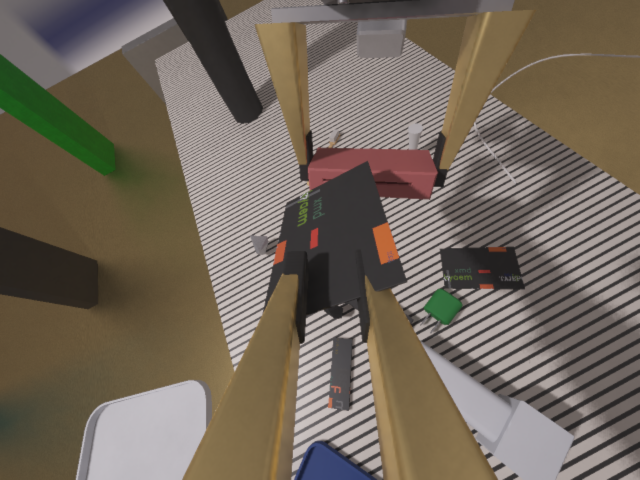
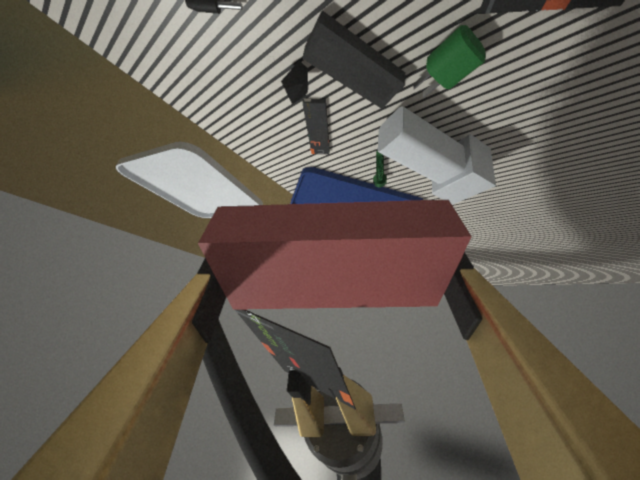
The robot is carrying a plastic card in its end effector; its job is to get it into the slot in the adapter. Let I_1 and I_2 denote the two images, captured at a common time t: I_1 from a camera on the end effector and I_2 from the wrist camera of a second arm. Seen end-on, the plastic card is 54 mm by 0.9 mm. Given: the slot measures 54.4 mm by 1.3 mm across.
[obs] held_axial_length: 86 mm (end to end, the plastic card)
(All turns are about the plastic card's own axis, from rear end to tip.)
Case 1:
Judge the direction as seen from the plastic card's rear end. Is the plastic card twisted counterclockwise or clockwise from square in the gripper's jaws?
counterclockwise

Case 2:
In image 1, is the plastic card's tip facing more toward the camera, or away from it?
away

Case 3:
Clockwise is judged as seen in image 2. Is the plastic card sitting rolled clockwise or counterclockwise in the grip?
clockwise

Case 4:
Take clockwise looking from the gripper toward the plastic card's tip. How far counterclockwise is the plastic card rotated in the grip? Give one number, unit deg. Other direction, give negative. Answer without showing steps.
27.3

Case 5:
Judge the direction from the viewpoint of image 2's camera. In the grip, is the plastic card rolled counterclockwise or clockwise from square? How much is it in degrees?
clockwise, 27.3°
